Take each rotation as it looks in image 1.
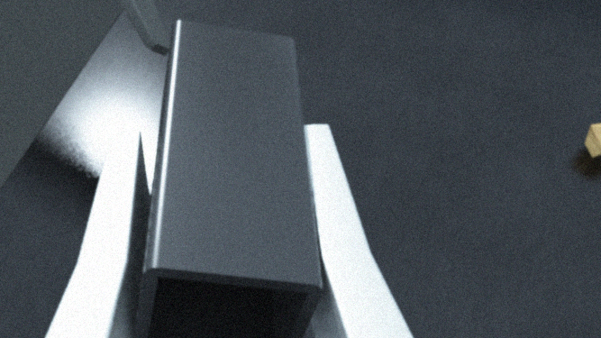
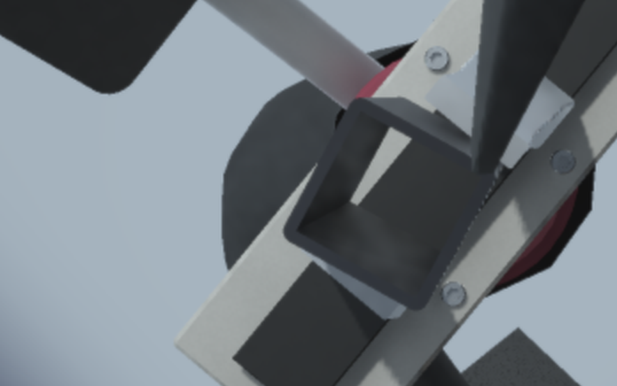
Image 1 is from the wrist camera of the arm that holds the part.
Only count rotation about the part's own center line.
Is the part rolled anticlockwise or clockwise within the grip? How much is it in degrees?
clockwise, 11°
